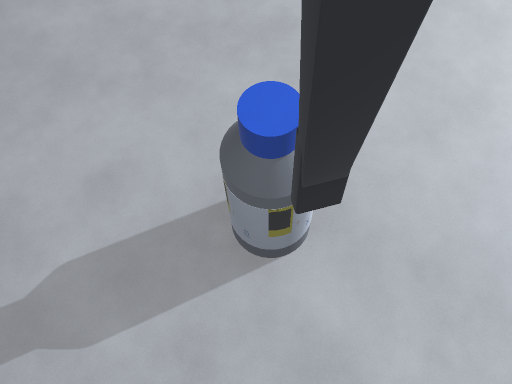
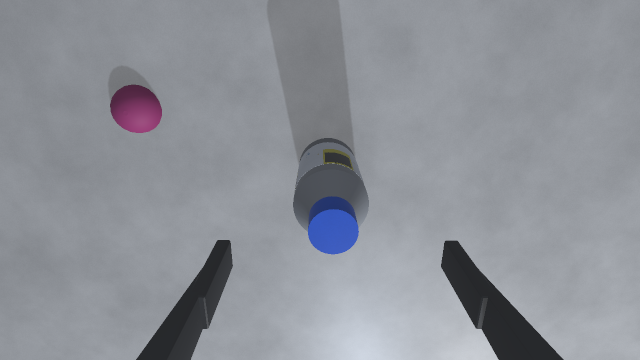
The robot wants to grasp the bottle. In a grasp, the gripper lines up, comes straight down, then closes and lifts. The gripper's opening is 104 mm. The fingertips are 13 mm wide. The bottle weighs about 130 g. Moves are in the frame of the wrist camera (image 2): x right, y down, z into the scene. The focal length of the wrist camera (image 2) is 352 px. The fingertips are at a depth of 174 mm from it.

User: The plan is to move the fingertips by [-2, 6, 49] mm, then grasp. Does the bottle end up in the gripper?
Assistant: No

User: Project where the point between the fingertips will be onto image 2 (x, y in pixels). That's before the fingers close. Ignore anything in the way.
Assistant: [331, 247]

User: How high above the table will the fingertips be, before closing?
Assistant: 96 mm

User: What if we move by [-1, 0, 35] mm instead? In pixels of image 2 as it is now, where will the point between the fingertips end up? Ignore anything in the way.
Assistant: [332, 241]

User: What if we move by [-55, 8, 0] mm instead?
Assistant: [226, 270]

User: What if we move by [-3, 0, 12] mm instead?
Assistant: [330, 248]

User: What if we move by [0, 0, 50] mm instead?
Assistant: [333, 237]
